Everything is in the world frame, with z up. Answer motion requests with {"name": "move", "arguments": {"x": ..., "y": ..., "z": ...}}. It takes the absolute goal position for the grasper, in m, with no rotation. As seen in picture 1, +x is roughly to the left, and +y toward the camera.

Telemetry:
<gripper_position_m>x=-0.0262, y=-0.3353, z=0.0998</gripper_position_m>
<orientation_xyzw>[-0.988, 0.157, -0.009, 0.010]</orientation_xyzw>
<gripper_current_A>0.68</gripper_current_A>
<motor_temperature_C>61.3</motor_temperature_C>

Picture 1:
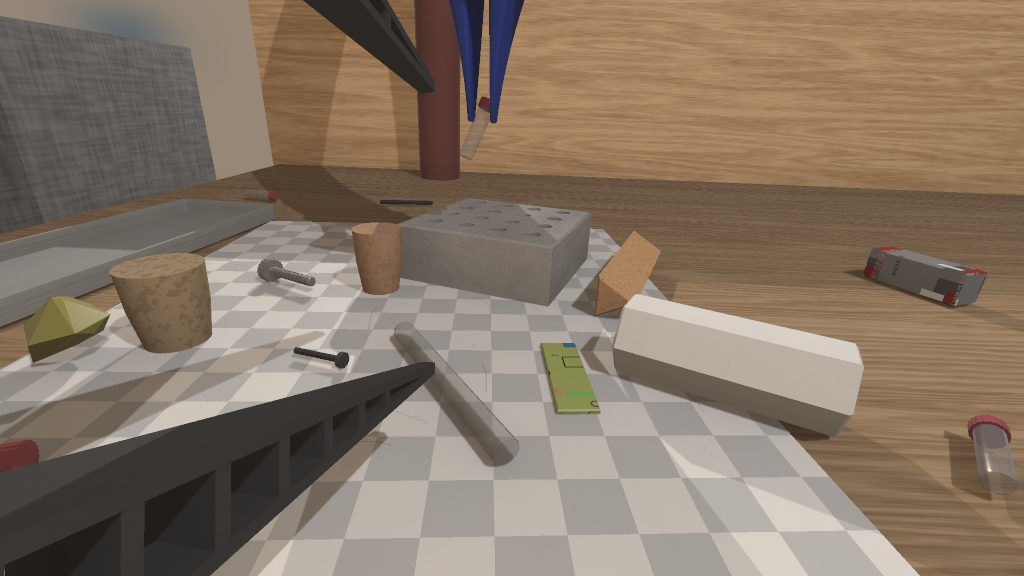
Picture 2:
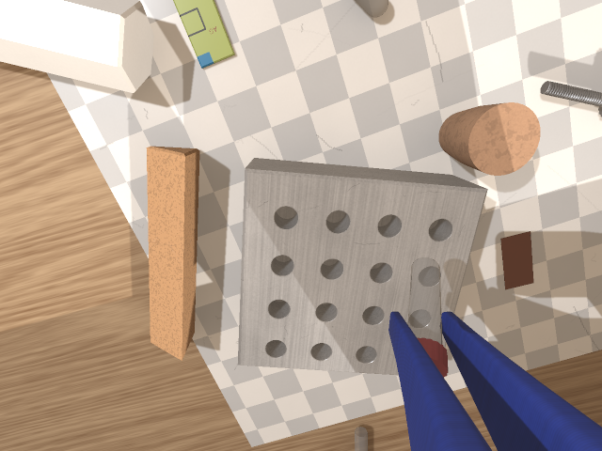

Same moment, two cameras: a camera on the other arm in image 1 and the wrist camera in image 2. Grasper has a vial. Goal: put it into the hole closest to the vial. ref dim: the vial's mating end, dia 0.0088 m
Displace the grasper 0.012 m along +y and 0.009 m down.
{"name": "move", "arguments": {"x": -0.0262, "y": -0.3233, "z": 0.0908}}
